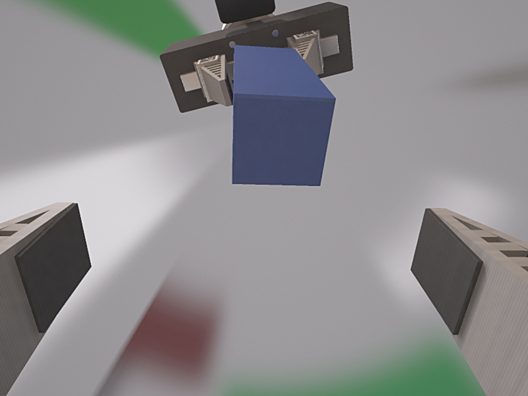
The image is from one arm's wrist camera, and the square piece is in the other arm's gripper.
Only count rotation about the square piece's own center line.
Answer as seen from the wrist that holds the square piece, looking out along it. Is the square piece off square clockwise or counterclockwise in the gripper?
Counterclockwise

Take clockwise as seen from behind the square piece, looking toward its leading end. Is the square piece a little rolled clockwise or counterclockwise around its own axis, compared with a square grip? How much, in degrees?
Counterclockwise, 16.9°

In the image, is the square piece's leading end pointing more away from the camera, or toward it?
Toward
